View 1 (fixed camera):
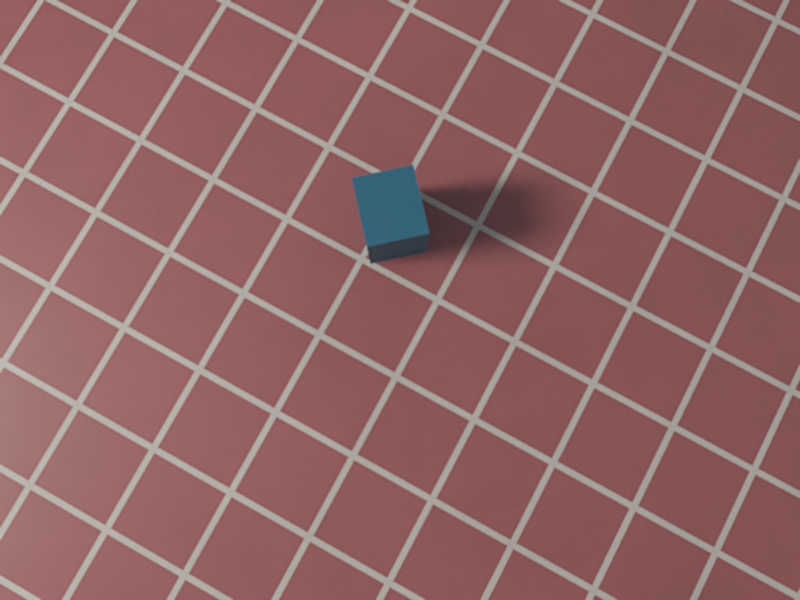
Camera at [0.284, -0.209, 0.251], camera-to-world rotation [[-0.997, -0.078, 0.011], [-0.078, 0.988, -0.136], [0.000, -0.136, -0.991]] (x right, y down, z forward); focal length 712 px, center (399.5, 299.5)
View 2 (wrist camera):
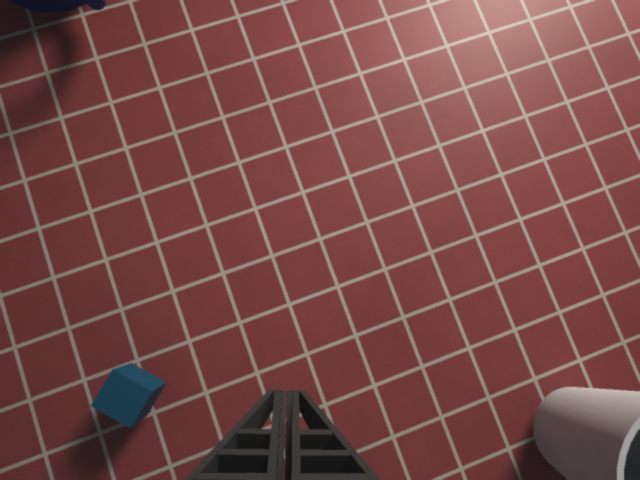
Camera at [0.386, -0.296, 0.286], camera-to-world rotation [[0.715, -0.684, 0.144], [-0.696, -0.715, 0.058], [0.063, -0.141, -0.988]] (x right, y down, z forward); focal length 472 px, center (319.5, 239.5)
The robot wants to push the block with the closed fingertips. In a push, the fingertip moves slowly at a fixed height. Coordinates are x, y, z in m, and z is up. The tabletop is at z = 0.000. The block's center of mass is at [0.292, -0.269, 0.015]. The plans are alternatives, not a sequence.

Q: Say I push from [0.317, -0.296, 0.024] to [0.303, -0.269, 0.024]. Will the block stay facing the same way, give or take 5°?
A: No

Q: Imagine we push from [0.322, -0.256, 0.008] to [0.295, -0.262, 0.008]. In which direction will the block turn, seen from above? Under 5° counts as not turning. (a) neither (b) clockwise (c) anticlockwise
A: c

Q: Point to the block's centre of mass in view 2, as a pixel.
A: [130, 393]
